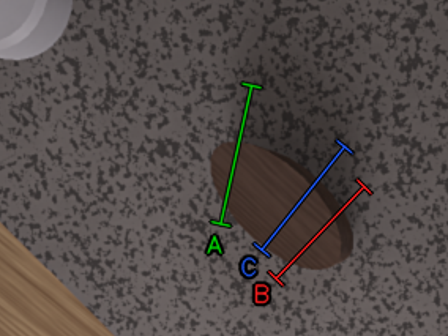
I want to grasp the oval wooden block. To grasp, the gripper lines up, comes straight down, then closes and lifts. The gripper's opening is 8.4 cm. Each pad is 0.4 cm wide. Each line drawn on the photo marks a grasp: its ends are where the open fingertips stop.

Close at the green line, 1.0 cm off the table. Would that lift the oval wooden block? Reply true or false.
false
